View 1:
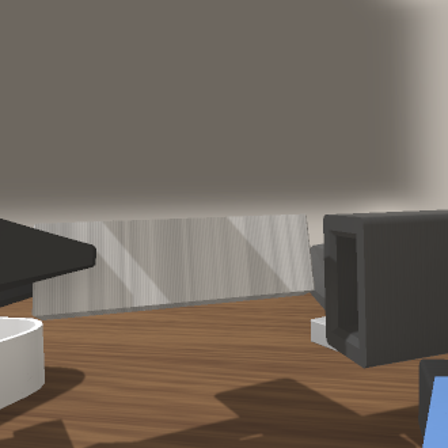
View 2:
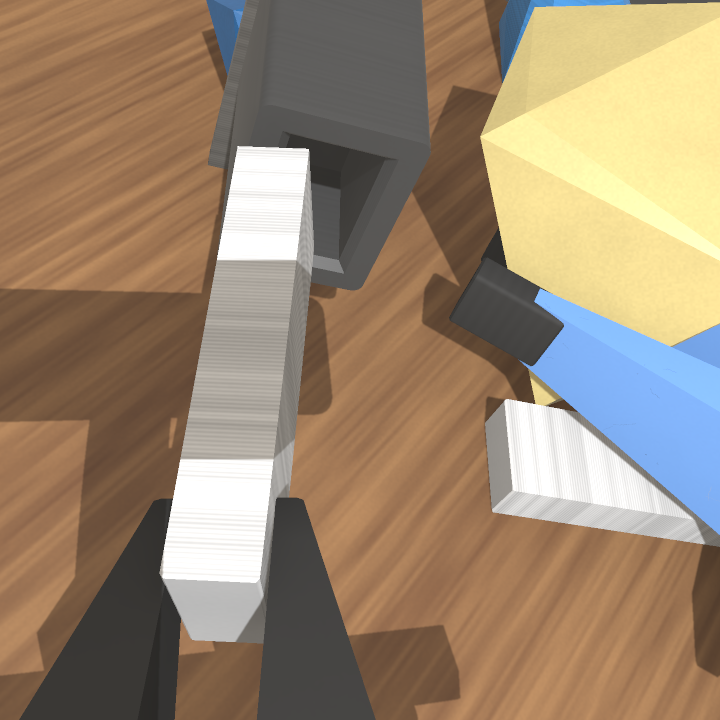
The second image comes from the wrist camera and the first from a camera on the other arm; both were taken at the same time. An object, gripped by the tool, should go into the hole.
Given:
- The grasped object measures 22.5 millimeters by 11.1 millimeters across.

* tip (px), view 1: (305, 255)
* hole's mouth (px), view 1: (343, 285)
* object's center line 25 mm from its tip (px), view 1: (220, 260)
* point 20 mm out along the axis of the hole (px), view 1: (276, 292)
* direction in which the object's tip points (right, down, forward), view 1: [0.93, -0.03, 0.38]
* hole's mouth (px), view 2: (316, 209)
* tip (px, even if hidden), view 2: (278, 198)
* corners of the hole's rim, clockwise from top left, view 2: (290, 140), (386, 164), (338, 266), (253, 248)
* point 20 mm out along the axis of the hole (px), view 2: (312, 295)
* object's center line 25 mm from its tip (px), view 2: (262, 317)
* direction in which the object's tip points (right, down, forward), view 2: [0.05, -0.82, 0.57]
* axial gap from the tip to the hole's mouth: 8 mm
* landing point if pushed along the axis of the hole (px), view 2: (281, 163)
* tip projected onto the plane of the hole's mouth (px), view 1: (331, 253)
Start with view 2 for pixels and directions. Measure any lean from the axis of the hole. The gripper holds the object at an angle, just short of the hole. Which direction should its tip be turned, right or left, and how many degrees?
Left, 2 degrees
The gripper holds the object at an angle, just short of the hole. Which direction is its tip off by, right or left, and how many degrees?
Right, 2 degrees
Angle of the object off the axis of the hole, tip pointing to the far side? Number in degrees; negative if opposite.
1
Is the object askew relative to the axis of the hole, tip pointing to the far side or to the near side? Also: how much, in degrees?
1° to the far side
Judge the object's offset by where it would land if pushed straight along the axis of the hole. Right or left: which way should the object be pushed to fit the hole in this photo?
It should be pushed to the right.
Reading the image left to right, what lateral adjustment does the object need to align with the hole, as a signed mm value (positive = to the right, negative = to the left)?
+7 mm
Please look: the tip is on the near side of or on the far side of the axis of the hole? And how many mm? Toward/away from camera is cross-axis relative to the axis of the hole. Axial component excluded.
10 mm to the near side
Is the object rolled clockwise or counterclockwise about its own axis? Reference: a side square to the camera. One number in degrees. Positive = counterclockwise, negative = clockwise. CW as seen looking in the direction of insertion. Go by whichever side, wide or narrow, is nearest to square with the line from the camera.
9
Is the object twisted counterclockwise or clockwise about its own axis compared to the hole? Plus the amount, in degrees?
17° counterclockwise
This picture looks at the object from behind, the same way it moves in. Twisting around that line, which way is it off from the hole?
Counterclockwise.
